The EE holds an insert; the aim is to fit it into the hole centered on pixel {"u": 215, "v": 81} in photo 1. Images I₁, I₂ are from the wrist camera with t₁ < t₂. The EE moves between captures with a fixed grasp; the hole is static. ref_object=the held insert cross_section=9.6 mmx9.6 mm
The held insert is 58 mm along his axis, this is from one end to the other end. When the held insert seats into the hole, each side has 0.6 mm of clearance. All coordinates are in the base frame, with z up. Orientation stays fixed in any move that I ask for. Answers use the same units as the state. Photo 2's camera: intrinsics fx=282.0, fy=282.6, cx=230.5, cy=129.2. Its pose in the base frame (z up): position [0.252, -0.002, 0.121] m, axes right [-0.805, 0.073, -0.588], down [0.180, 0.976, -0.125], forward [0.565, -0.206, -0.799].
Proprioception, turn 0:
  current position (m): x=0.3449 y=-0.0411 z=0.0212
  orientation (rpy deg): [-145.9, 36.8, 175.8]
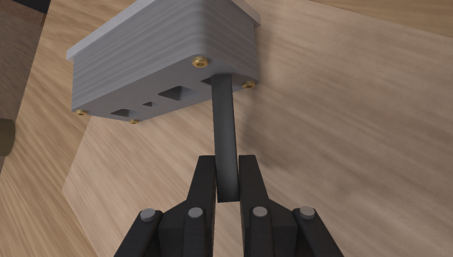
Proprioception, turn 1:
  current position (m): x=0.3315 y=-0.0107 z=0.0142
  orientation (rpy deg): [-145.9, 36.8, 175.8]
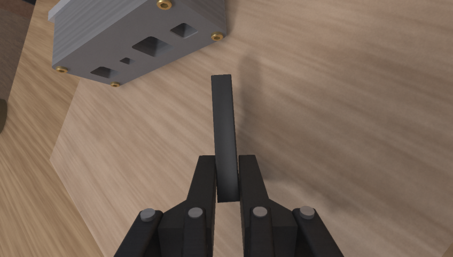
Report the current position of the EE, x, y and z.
x=0.3315 y=-0.0107 z=0.0142

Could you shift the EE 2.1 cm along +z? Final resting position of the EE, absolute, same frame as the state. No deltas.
x=0.3315 y=-0.0107 z=0.0352
